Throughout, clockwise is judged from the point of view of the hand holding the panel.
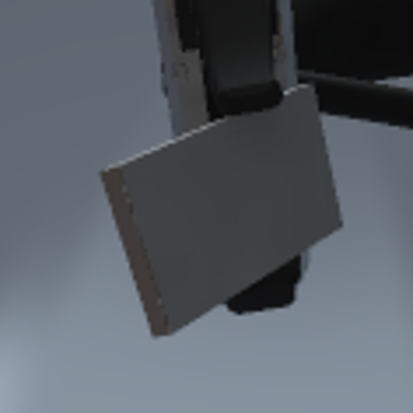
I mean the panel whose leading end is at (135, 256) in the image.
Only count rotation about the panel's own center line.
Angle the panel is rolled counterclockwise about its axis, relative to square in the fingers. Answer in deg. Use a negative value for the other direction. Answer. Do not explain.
-10
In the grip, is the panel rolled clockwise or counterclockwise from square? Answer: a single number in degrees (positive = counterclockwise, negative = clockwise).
-10
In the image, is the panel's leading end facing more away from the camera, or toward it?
Toward
